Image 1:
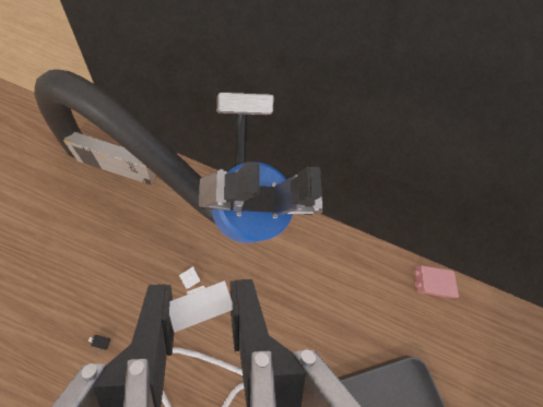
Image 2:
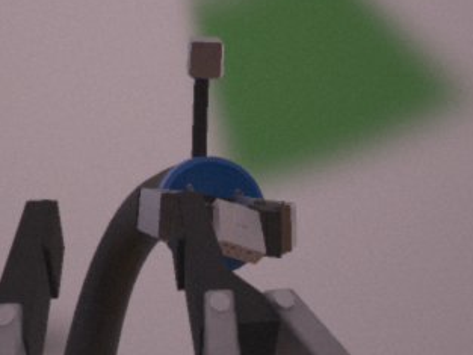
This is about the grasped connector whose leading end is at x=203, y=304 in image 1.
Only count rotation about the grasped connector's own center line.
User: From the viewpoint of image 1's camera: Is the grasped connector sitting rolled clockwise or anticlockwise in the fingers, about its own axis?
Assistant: Anticlockwise

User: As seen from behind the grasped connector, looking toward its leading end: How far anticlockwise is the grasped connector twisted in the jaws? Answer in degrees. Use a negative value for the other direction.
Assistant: +16

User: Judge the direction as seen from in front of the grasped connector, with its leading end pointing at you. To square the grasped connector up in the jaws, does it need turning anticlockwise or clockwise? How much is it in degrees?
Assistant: Anticlockwise, 16 degrees

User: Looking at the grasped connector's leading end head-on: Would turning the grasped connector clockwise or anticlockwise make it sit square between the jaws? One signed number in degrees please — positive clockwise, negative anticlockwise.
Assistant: -16

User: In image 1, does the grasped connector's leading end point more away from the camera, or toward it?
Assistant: Away
